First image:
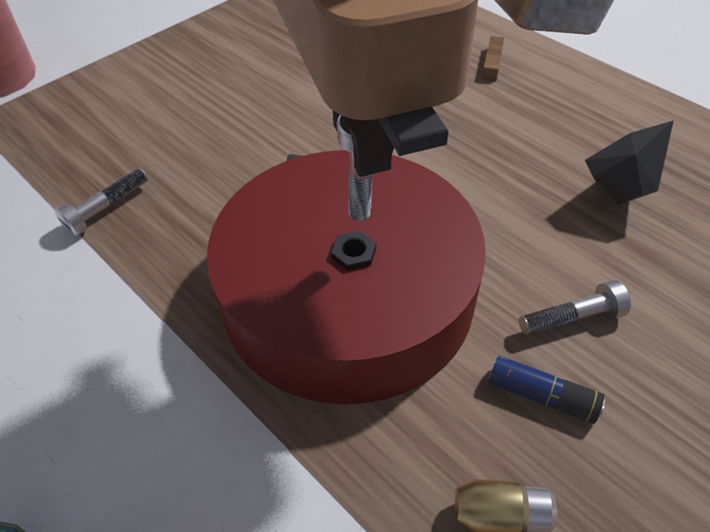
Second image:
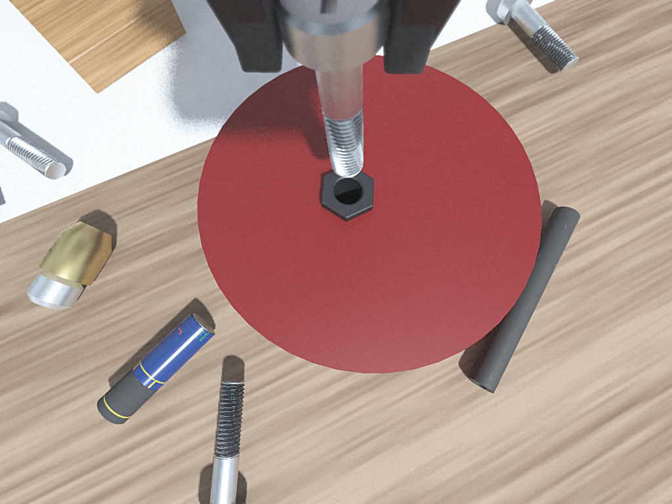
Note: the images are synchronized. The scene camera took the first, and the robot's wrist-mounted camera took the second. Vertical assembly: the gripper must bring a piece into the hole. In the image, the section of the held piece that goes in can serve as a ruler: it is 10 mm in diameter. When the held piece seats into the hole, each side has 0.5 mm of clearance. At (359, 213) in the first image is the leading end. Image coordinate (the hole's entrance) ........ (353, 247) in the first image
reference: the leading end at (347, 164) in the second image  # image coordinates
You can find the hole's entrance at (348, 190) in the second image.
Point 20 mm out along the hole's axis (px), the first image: (353, 218)
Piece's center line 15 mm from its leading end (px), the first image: (360, 190)
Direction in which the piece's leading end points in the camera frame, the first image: [-0.01, 0.57, 0.83]
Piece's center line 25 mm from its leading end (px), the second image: (342, 110)
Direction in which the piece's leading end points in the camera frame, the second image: [0.08, 0.27, 0.96]
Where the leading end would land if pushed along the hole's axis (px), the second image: (344, 196)
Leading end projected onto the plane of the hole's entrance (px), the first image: (359, 247)
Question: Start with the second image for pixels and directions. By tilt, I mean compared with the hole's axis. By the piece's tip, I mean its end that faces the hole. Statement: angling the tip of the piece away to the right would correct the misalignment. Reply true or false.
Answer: false
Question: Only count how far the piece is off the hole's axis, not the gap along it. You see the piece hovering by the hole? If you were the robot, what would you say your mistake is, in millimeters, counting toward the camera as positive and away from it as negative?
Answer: +2.8 mm
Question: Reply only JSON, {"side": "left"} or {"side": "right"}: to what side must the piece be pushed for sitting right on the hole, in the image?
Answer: {"side": "right"}
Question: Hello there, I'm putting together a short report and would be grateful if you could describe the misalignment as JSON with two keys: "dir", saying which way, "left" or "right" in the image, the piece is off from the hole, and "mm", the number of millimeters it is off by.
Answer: {"dir": "left", "mm": 1.1}
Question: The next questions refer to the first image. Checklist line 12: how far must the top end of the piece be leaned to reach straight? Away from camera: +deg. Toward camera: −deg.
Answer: 5°
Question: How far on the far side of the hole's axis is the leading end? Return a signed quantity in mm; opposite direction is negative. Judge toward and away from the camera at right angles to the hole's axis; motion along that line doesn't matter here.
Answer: -0.5
